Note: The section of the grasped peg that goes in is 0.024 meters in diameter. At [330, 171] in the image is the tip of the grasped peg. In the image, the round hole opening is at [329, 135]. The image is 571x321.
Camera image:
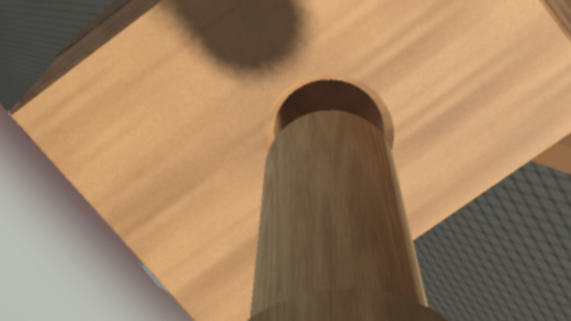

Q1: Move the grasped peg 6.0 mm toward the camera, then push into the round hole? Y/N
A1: No. That move goes the wrong way. Move the grasped peg 6.0 mm away from the camera. Then push it straight in.
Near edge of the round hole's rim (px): [327, 82]
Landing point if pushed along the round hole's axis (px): [328, 109]
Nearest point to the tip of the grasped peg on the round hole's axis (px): [330, 201]
